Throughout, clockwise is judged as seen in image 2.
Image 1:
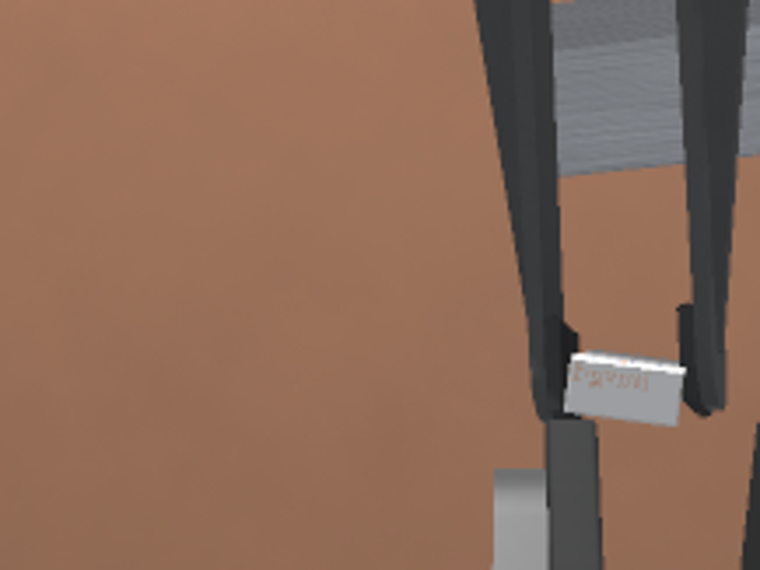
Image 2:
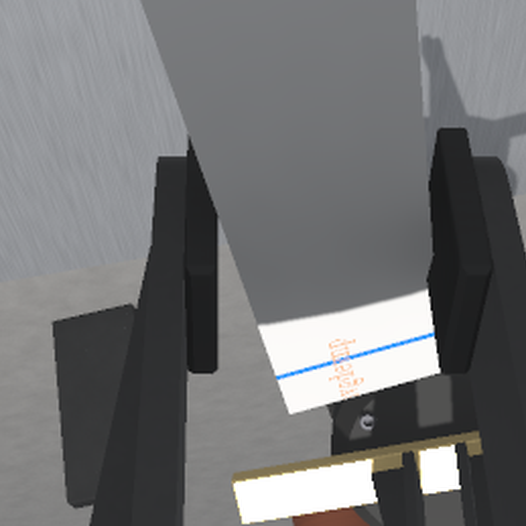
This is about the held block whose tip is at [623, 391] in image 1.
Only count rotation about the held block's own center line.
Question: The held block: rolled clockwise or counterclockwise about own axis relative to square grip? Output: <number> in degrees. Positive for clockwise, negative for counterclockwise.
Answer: -12.7

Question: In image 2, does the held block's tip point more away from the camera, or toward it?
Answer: away

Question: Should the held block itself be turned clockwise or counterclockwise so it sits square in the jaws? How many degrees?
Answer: 12.7° clockwise

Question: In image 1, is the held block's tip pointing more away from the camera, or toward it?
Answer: toward
